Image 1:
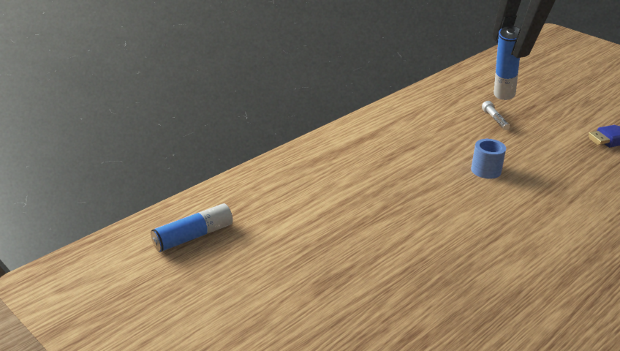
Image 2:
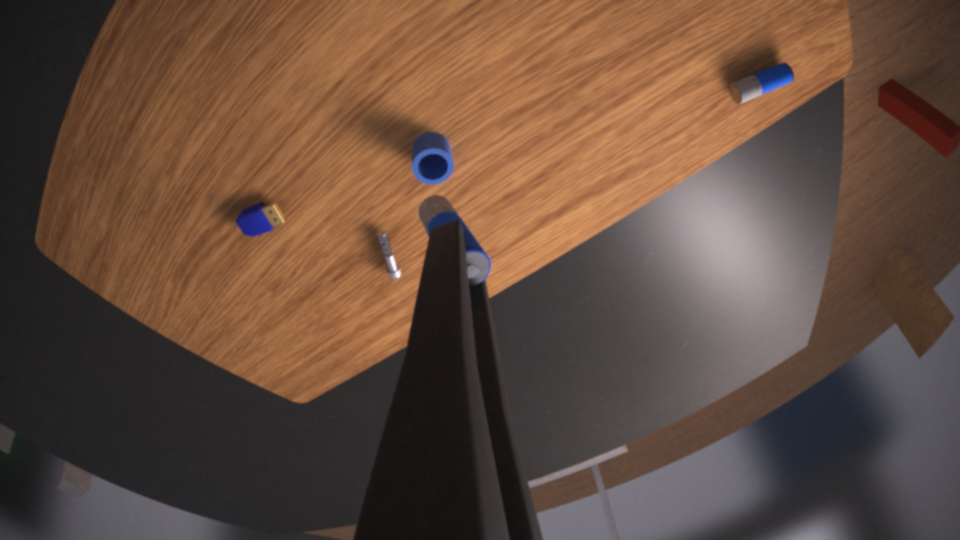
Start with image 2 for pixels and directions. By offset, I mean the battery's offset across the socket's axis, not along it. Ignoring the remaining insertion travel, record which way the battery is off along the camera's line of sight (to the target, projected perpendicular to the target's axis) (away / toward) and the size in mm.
Toward, 3.5 mm
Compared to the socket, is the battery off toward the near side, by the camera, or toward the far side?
Toward the near side, 3.5 mm.
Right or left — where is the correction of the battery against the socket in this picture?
Right
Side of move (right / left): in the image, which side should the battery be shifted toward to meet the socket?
Right
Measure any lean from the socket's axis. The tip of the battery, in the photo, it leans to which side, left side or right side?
left
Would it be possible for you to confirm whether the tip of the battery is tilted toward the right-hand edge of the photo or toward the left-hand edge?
It is tilted toward the left-hand edge.
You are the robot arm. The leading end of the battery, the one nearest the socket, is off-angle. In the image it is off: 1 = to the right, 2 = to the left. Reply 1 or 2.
2
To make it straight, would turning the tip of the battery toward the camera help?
Yes
